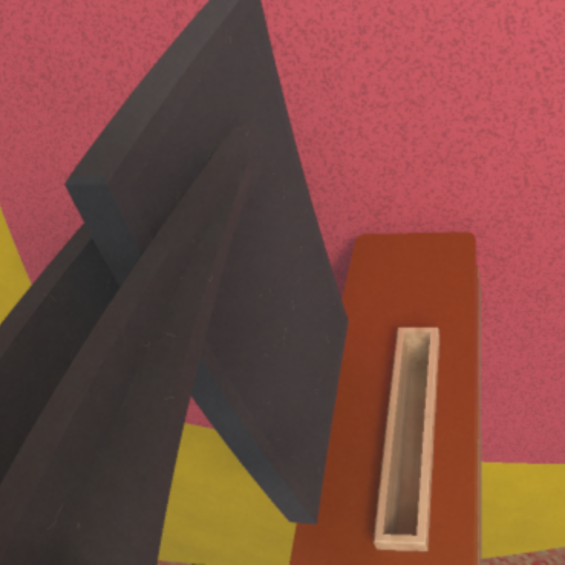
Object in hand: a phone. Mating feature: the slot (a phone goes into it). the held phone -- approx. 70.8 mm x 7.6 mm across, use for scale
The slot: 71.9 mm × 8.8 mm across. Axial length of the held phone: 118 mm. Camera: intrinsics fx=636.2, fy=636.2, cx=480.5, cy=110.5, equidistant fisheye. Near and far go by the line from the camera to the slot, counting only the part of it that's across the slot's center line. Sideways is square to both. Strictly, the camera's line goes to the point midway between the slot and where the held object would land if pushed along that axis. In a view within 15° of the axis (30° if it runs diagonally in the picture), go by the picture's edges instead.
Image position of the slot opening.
(409,423)
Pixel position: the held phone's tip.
(321,414)
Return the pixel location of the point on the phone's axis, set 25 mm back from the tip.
(298,368)
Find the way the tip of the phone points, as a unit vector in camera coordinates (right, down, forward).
[0.06, 0.84, 0.55]
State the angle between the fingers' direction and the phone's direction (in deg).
85
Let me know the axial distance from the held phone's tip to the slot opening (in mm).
3
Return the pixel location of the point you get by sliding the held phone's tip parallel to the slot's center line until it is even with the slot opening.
(323,419)
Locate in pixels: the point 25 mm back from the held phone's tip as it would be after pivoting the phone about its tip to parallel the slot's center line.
(301,363)
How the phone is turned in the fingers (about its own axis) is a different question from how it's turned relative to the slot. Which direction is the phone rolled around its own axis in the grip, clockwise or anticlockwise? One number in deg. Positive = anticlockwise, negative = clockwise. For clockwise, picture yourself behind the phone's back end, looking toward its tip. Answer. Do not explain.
0
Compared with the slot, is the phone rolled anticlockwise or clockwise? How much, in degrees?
0°
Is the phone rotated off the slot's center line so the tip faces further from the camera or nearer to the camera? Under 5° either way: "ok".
ok
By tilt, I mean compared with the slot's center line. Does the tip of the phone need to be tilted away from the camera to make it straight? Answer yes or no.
no
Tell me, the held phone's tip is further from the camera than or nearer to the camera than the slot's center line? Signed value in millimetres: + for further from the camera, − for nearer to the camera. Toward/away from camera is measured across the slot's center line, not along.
10
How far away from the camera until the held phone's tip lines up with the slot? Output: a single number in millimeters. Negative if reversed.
-10
